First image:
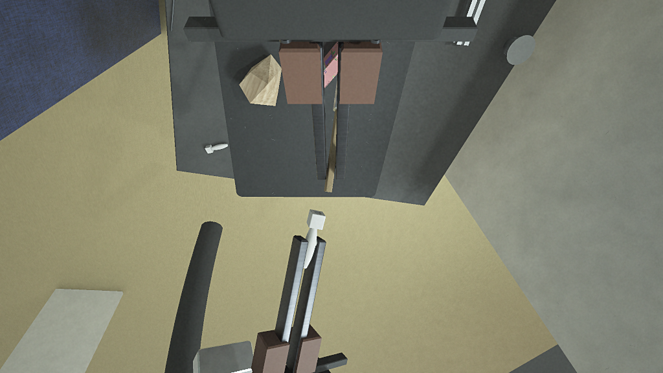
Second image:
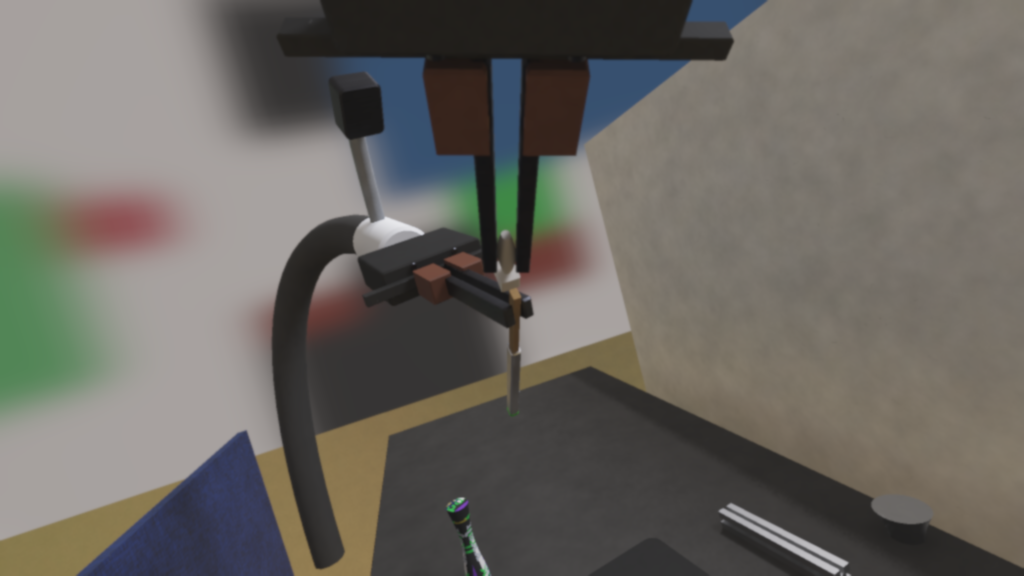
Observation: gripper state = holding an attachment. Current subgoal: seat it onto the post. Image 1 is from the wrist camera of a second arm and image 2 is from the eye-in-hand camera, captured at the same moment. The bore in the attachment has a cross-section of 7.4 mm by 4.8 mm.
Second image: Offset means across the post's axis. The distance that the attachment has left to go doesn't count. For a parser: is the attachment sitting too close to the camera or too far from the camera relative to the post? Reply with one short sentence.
It is too close to the camera.
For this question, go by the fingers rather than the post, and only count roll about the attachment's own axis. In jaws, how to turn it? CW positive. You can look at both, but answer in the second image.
+20°
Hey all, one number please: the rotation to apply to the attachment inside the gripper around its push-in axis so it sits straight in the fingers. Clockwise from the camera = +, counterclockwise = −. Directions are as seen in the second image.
20°
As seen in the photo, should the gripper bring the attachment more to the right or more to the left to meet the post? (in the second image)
It should bring it more to the right.
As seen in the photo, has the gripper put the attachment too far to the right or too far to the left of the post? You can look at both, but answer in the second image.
It has put it too far to the left.
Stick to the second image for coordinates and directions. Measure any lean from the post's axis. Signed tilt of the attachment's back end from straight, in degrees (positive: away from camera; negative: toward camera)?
-11°
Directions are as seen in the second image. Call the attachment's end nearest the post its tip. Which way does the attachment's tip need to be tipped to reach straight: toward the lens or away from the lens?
Toward the lens, by 11°.
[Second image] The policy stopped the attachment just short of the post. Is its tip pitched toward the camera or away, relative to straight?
Its tip is pitched away from the camera.
